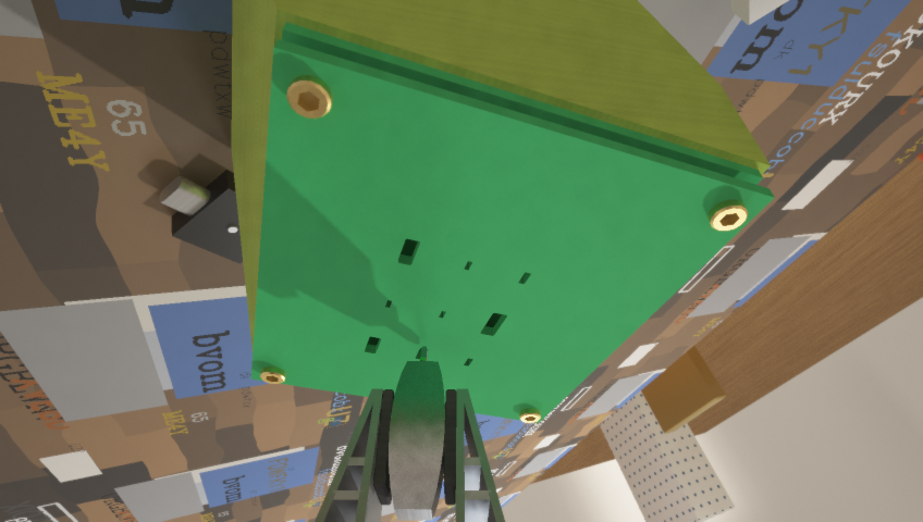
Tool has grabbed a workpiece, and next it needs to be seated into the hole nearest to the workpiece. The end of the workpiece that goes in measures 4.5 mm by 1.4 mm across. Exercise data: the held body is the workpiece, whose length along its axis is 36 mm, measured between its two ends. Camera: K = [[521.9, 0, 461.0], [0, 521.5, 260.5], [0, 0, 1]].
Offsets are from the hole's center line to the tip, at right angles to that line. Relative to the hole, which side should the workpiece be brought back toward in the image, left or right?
Left
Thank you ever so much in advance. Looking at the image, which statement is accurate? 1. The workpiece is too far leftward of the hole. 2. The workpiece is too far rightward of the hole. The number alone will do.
2
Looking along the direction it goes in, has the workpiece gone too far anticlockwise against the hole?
Yes
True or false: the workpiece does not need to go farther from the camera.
False
